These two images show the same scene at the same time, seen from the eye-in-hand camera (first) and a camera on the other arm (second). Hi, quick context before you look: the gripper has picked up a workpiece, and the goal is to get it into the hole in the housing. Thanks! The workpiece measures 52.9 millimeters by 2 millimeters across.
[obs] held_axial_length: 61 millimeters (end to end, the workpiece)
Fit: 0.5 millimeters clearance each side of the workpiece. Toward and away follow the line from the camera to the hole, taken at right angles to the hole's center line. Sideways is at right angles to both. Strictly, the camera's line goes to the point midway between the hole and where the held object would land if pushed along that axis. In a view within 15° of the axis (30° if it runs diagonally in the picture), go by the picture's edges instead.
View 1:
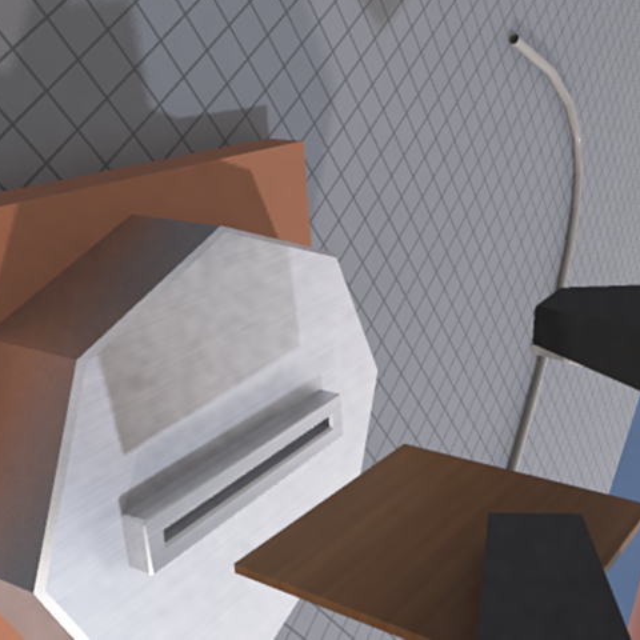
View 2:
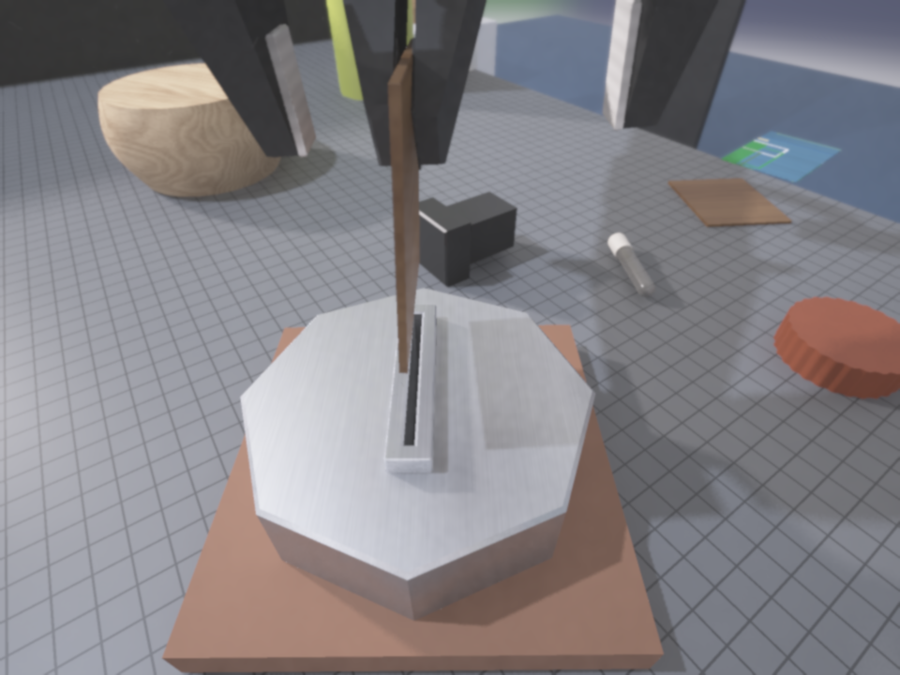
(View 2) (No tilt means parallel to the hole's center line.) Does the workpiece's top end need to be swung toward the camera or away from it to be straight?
The top end needs to be swung toward the camera.

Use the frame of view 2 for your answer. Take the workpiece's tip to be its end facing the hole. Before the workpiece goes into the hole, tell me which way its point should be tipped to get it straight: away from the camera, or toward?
Away

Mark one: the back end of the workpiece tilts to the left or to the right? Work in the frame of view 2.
right

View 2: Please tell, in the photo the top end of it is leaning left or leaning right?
right

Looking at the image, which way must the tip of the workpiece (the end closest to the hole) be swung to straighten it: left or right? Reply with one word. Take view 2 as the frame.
right

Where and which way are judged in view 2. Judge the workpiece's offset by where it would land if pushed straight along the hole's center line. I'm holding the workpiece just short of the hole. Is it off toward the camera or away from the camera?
It's off away from the camera.
